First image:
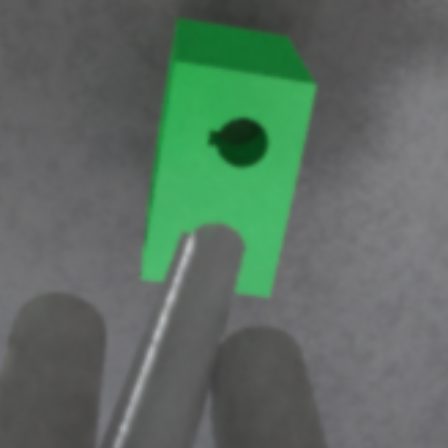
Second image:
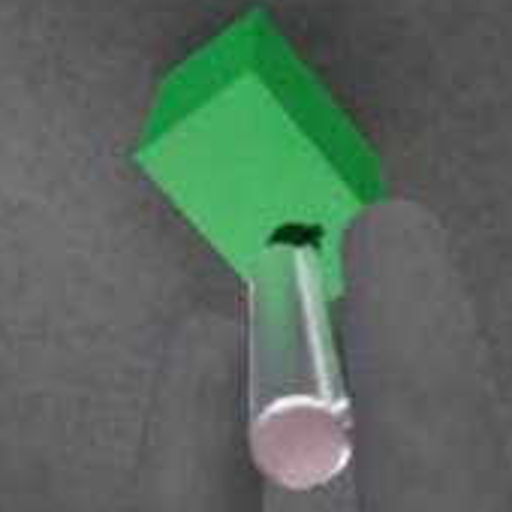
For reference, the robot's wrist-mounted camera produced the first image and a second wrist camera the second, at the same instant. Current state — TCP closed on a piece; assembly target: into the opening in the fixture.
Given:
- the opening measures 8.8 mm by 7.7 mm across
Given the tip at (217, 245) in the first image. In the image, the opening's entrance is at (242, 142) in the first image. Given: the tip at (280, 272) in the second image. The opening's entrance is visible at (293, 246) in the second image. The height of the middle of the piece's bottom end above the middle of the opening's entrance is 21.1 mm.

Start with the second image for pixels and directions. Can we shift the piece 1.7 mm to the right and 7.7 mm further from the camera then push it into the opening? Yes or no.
No. Tilt the piece's back end 14.1° further from the camera, pivoting on its tip. Turn it 2.2° anticlockwise, as seen from its back end. Then make that move, and slide it straight in.

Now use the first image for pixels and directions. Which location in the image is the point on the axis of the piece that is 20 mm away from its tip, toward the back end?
(186, 345)

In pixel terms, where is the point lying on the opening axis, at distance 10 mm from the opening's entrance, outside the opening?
(247, 166)

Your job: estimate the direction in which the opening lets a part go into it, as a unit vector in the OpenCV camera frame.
[0.02, -0.41, 0.91]

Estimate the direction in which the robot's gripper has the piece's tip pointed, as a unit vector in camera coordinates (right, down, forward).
[0.22, -0.53, 0.82]

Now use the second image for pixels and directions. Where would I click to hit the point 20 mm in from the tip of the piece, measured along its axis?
(286, 324)

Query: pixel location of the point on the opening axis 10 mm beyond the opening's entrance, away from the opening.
(294, 281)

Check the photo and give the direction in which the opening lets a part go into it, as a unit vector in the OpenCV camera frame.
[-0.03, -0.39, 0.92]

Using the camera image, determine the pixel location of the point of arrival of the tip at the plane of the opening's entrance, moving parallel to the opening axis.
(280, 197)

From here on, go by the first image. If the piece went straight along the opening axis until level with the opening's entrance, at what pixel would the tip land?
(212, 185)

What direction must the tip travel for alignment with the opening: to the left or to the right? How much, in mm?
5.3 mm right

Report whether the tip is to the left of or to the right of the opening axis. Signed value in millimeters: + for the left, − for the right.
5.3

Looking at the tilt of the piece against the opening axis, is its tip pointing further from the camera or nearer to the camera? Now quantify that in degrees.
6.7° nearer

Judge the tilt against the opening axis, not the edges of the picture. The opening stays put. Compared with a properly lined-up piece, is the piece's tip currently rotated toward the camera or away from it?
The tip is rotated 6.7° toward the camera.
